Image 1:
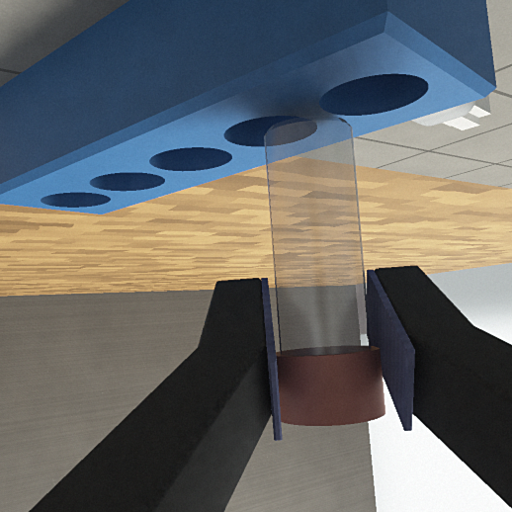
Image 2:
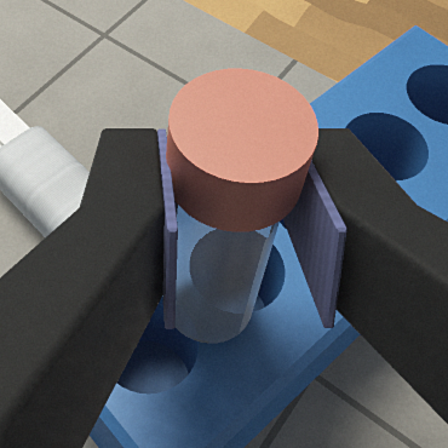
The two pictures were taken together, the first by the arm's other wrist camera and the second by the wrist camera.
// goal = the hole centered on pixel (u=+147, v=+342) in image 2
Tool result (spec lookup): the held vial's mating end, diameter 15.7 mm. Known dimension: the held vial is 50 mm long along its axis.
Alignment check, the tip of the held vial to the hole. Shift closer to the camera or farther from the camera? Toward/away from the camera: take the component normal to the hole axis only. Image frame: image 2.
closer
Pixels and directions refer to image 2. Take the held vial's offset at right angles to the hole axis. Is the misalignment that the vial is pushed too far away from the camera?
Yes
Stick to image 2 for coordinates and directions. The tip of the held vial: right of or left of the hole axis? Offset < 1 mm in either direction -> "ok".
right
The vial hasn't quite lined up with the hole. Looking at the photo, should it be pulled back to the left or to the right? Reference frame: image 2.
It should be pulled back to the left.
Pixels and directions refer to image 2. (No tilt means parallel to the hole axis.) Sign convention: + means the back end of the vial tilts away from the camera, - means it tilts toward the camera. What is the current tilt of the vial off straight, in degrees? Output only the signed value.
+2
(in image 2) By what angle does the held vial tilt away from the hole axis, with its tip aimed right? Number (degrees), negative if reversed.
0
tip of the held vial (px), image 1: (307, 128)
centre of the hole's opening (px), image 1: (373, 96)
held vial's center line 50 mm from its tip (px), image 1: (330, 411)
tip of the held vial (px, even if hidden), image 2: (207, 303)
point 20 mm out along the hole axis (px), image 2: (150, 292)
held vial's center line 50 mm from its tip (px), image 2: (242, 124)
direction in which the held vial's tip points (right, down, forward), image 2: [-0.01, 0.64, 0.76]
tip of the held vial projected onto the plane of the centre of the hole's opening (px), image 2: (206, 309)
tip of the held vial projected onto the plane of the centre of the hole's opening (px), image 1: (306, 114)
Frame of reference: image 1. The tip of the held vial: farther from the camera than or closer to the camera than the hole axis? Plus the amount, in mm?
farther, 4.3 mm
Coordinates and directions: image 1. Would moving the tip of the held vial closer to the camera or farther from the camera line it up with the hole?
closer
